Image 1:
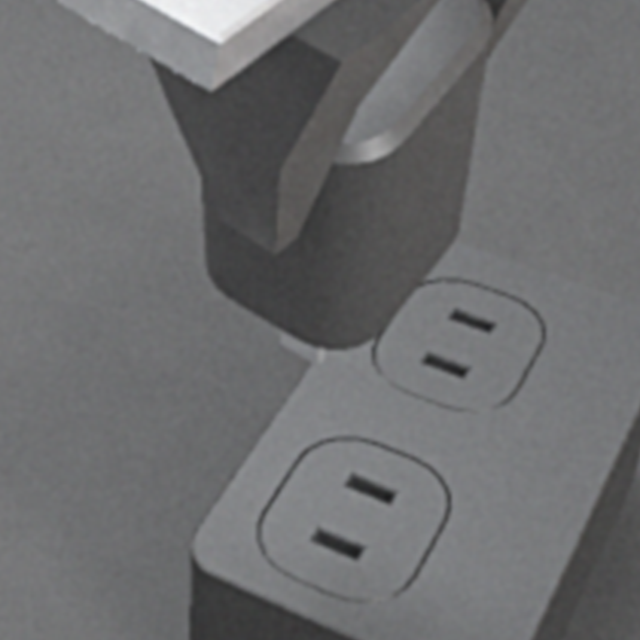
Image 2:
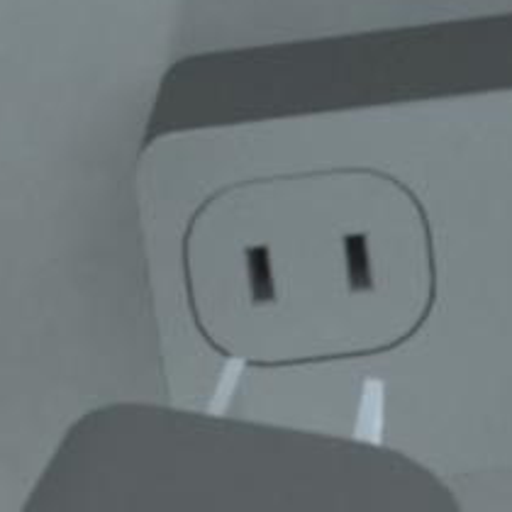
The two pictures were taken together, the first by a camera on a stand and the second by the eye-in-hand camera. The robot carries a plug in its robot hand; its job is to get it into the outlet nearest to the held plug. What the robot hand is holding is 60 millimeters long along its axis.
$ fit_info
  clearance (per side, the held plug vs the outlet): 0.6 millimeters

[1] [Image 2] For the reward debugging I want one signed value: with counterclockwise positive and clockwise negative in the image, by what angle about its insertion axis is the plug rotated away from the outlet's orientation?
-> -9°
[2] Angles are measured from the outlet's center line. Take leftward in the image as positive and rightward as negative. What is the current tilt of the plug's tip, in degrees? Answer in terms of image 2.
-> -14°
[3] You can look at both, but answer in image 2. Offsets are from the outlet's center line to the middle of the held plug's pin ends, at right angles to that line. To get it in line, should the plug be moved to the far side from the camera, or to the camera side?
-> To the far side from the camera, 7.0 mm.
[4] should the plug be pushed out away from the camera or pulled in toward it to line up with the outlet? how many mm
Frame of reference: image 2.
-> pushed out away from the camera, 7.0 mm
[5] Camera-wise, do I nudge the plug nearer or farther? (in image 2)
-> farther
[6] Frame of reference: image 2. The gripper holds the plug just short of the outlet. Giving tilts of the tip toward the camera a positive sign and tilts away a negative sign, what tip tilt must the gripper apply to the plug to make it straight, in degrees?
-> -5°
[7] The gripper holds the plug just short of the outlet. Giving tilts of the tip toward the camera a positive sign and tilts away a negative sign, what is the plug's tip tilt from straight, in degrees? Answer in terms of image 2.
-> +5°
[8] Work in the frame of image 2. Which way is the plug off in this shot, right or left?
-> It's off to the left.
